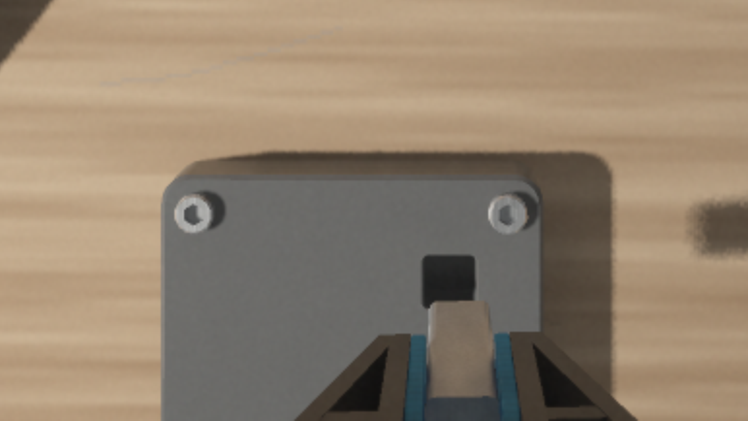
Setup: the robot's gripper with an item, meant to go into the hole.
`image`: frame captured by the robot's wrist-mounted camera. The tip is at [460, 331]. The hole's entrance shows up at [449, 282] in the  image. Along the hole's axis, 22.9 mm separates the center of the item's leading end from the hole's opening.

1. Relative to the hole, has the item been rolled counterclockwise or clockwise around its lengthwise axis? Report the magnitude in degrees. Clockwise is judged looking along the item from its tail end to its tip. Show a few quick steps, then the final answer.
Across its tip, its midline runs from [429, 332] to [490, 330]
Matched to the hole, that would run from [429, 331] to [490, 331]
So it's rolled about 1° counterclockwise
=> counterclockwise, 1°
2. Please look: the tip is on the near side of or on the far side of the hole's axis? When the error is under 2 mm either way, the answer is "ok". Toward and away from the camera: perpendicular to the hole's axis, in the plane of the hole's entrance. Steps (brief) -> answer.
Tip at [460, 331], hole at [449, 282]
Gap along the axis ≈ 22.9 mm
Pushed straight in, it lands at [458, 274]
Its miss has a component of 7.4 px to the near side
Scale that way ≈ 6.63 px/mm
Offset = 7.4 / 6.63 = 1.1 mm
=> ok
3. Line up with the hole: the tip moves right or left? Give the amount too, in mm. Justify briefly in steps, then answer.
Tip at [460, 331], hole at [449, 282]
Gap along the axis ≈ 22.9 mm
Pushed straight in, it lands at [458, 274]
Its miss has a component of 9.2 px right
Scale that way ≈ 6.59 px/mm
Offset = 9.2 / 6.59 = 1.4 mm
=> left, 1.4 mm
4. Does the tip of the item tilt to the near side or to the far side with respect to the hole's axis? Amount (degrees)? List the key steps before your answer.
Tip at [460, 331]
20 mm back along its center line: [461, 397]
If it were straight, that would be at [461, 397]
The difference has a component of 0.0 px to the far side
At about 8.81 px/mm, that's 0.0 / 8.81 = 0.0 mm
Its tail end leans asin(0.0 / 20) = 0° that way
=> 0°
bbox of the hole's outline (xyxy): [422, 255, 476, 309]
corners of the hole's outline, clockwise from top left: [422, 255], [476, 255], [476, 309], [422, 309]
